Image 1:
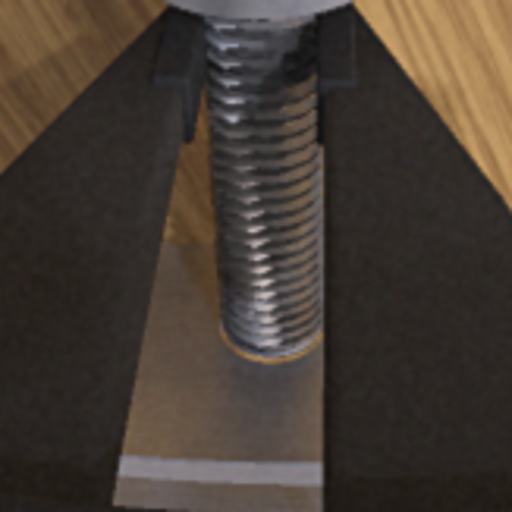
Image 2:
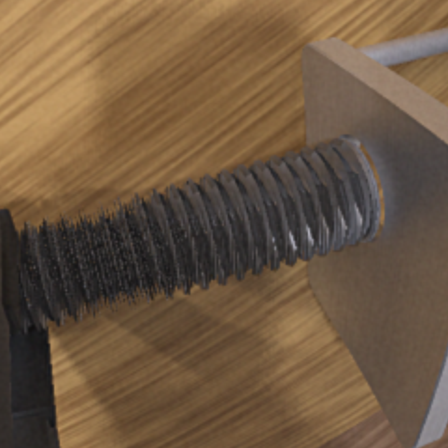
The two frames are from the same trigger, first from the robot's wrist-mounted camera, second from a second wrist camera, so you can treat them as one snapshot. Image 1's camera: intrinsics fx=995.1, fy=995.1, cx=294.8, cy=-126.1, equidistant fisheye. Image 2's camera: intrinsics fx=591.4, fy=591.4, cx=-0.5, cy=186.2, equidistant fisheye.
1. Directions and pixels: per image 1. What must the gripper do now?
It's lined up and straight, so push it straight in.
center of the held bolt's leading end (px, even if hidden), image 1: (272, 322)
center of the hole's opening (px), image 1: (272, 323)
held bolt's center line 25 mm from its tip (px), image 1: (269, 229)
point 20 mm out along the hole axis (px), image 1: (270, 249)
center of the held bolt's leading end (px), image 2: (356, 189)
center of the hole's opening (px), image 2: (356, 188)
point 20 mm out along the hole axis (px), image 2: (258, 217)
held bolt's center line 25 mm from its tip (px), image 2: (231, 225)
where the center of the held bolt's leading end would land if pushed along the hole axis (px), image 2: (356, 189)
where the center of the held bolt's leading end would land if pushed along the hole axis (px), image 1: (272, 323)
